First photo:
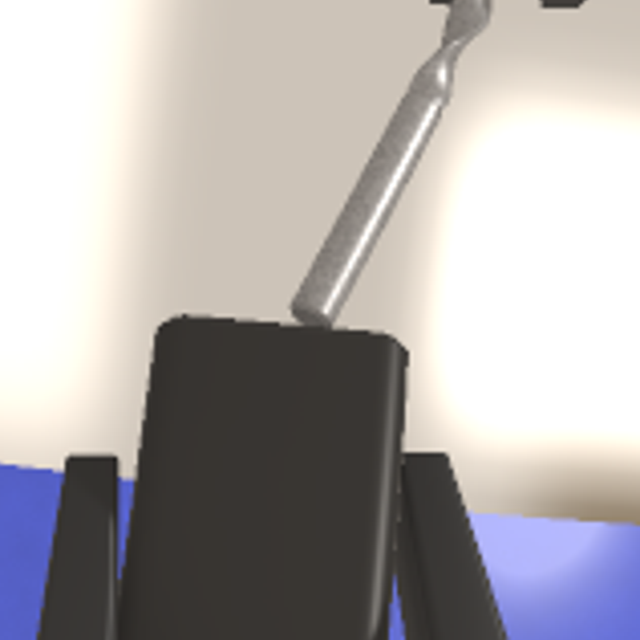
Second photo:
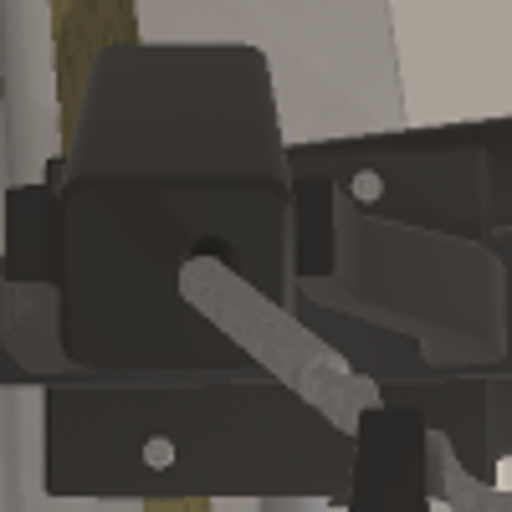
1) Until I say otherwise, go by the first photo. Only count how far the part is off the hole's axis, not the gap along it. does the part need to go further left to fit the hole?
no

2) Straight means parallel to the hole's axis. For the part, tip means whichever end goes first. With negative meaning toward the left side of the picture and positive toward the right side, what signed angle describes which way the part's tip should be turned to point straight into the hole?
+22°
